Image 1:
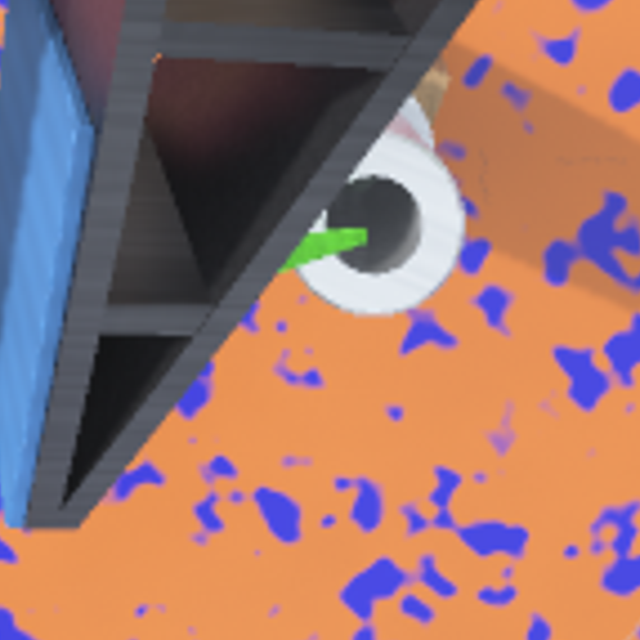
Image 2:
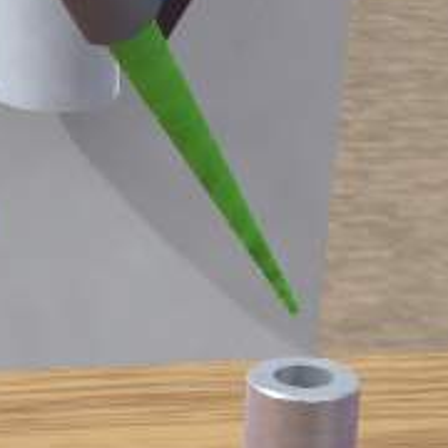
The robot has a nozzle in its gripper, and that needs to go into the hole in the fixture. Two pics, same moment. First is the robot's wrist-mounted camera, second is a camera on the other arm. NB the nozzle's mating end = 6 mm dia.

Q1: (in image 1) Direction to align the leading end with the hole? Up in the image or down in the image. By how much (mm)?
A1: Down, 0.5 mm
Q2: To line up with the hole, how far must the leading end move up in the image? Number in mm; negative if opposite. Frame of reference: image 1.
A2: -0.5
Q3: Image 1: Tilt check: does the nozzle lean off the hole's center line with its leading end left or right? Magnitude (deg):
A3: Right, 34°
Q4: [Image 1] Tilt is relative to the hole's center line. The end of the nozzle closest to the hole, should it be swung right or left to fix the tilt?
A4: It should be swung left.
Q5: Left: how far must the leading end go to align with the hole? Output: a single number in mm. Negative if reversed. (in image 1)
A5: -1.6
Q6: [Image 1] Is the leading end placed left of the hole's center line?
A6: Yes
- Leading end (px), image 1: (360, 235)
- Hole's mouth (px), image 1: (373, 225)
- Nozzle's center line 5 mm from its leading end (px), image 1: (323, 244)
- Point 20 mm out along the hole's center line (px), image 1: (392, 274)
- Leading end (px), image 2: (295, 311)
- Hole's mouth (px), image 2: (304, 376)
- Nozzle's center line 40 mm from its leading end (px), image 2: (142, 52)
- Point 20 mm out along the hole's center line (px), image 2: (313, 222)
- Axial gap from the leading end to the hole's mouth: 8.7 mm
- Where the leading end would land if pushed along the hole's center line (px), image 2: (291, 376)
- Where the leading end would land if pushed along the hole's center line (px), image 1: (354, 216)
